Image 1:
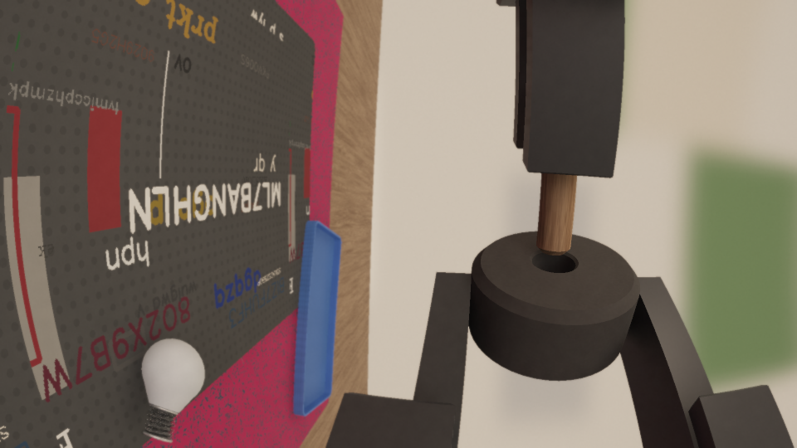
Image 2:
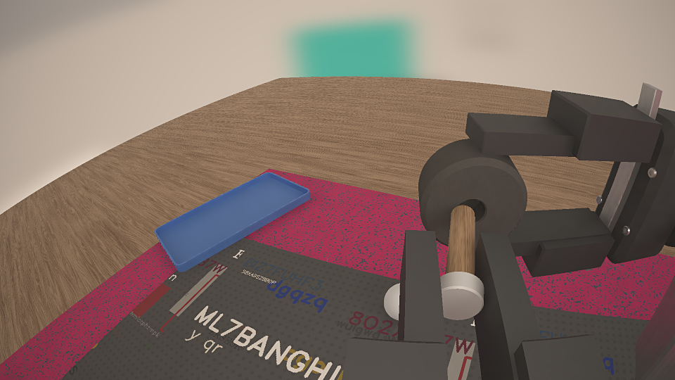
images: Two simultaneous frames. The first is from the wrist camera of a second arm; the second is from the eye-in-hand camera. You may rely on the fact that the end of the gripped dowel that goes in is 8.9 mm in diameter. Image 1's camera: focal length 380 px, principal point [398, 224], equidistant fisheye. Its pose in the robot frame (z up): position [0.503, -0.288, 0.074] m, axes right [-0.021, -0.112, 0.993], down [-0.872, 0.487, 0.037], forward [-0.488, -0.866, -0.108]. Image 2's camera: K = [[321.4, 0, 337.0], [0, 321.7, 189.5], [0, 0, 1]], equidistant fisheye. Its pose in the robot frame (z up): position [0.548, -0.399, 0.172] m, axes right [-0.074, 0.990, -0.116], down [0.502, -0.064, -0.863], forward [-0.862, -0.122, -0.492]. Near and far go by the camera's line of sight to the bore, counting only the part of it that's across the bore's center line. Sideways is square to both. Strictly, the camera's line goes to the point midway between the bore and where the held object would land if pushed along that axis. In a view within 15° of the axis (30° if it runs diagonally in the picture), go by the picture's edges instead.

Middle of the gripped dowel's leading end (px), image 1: [552, 251]
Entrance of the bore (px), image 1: [554, 260]
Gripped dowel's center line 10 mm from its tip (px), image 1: [556, 213]
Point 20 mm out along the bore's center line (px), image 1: [563, 182]
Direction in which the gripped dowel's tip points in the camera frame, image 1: [0.00, 0.97, 0.24]
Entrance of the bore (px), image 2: [471, 212]
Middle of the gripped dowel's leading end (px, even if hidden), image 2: [462, 213]
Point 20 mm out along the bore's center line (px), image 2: [480, 249]
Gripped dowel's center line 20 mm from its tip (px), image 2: [461, 248]
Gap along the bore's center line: 1 mm
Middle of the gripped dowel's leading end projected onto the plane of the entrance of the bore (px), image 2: [462, 212]
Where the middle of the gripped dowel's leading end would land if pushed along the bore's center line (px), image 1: [552, 253]
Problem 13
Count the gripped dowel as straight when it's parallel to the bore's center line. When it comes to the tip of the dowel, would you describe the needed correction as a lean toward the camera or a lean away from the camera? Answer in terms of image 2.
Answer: Toward
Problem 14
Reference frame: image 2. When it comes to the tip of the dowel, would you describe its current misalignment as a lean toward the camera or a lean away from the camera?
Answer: Away
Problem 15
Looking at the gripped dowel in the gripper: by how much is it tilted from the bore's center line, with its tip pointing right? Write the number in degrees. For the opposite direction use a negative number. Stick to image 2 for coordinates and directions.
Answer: 8
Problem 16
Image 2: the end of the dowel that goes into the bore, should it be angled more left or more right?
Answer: left
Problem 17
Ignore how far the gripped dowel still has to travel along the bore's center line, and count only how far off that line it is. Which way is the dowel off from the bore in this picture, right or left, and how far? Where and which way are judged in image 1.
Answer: Left, 1 mm
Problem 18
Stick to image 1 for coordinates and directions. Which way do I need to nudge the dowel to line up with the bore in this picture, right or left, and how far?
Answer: Right, 1 mm
